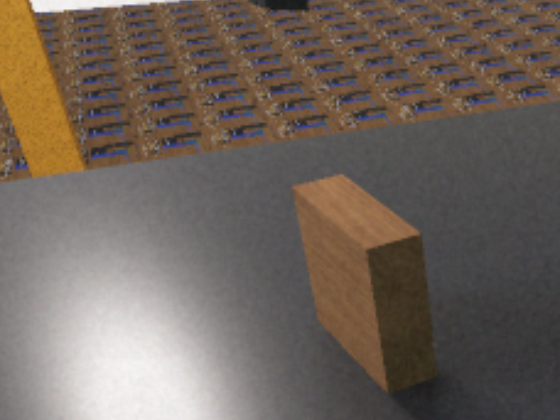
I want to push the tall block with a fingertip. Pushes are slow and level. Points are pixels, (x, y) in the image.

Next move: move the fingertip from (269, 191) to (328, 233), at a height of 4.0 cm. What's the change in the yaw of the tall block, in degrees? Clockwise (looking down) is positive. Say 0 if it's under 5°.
0
